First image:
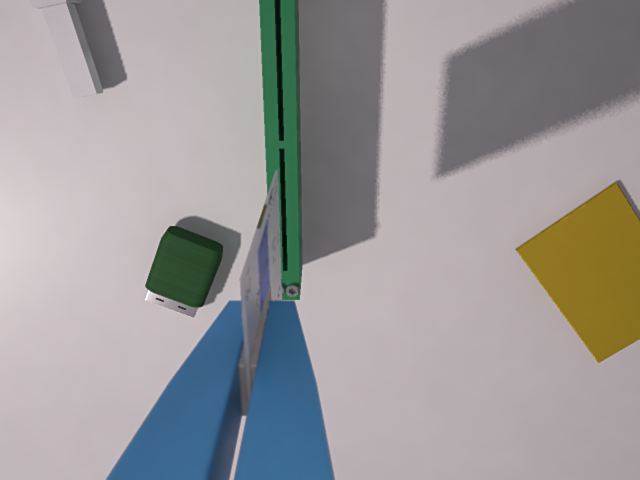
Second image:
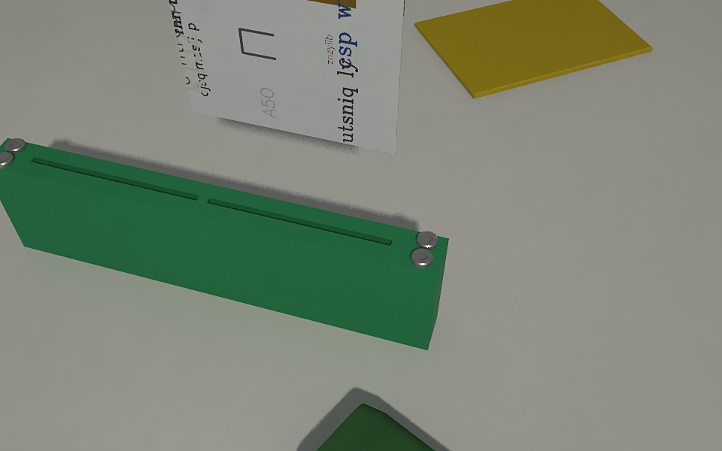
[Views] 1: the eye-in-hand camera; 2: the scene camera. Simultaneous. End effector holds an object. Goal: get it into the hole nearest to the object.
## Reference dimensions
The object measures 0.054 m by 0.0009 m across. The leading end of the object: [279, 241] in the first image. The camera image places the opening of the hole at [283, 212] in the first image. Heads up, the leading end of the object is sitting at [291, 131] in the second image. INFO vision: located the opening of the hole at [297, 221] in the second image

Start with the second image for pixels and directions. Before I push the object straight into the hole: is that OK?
Yes. It's lined up and straight, so slide it straight in.
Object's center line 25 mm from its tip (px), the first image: [273, 270]
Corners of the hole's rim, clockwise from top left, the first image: [279, 149], [284, 149], [287, 270], [282, 270]
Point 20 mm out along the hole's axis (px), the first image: [280, 229]
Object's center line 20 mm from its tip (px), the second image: [285, 65]
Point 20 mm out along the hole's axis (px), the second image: [293, 170]
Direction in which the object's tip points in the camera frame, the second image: [-0.01, 0.66, 0.75]
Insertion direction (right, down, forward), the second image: [-0.01, 0.66, 0.75]
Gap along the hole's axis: 33.1 mm
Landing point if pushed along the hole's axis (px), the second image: [298, 219]
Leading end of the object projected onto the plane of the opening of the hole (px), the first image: [284, 212]
